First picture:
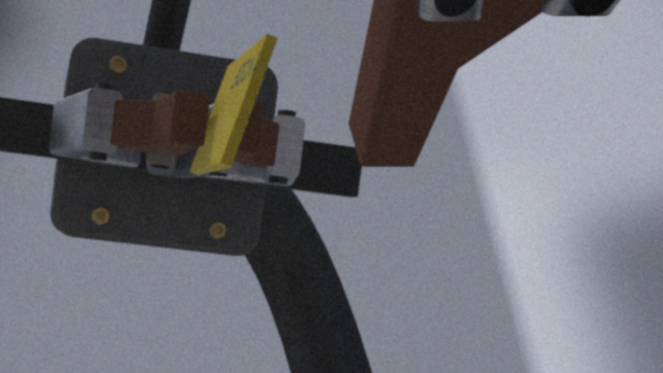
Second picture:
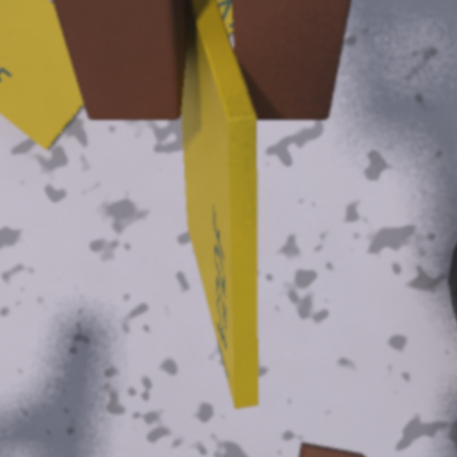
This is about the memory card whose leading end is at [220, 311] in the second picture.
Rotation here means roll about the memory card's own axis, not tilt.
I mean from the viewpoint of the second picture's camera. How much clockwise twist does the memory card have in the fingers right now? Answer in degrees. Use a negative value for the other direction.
-13
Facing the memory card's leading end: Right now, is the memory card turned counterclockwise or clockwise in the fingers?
clockwise
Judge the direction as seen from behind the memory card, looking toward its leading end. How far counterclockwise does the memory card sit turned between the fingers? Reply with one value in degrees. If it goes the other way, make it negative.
13
